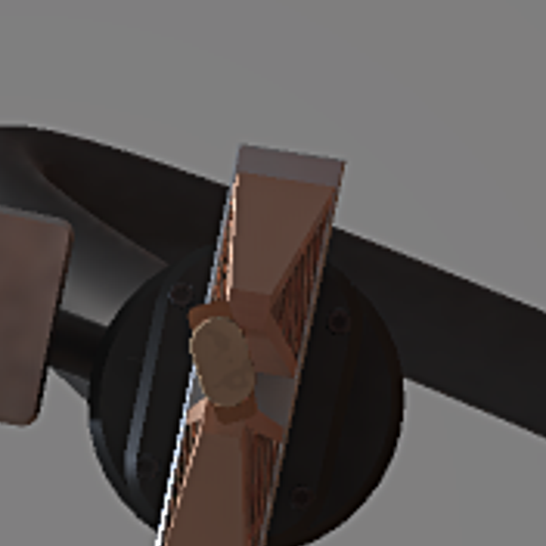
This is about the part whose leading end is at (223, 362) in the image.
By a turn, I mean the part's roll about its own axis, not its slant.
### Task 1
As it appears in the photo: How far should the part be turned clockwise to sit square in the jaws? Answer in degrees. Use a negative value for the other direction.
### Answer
+27
